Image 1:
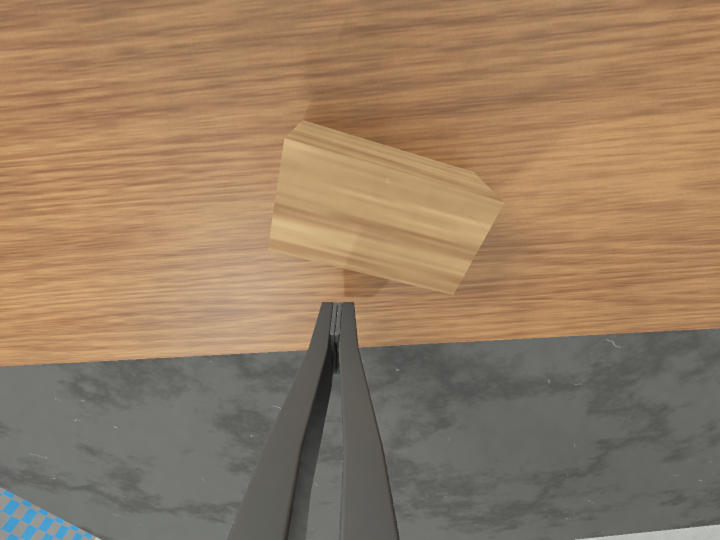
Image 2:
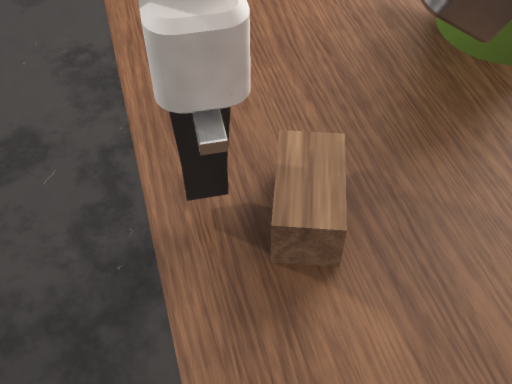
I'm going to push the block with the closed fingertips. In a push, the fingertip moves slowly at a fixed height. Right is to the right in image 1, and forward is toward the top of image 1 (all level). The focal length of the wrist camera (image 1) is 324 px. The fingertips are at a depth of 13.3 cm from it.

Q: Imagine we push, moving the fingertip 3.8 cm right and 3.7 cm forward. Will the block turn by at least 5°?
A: Yes.

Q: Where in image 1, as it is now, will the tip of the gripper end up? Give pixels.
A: (445, 243)

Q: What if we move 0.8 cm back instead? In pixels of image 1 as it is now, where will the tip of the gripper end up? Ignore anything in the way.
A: (339, 336)

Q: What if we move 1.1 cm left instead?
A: (311, 322)

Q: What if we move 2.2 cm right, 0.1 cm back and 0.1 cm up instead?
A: (392, 325)

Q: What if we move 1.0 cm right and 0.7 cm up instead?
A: (364, 335)
